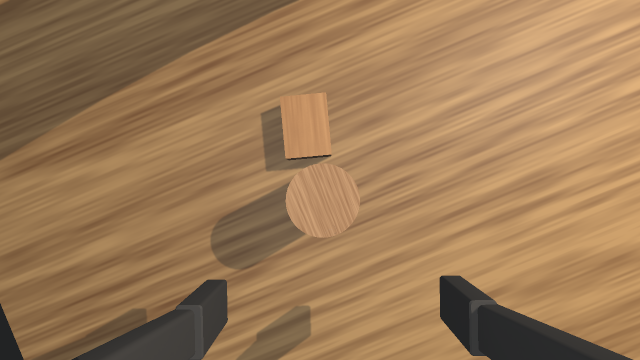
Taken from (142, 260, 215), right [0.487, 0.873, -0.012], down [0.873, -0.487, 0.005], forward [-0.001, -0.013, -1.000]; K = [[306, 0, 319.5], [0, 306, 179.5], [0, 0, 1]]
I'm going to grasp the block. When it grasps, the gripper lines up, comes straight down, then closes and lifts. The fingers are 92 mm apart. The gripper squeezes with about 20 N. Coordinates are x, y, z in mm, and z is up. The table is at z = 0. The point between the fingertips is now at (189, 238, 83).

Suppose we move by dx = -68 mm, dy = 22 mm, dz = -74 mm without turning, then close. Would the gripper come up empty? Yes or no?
No

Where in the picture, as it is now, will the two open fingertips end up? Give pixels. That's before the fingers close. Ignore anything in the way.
(242, 154) and (378, 151)
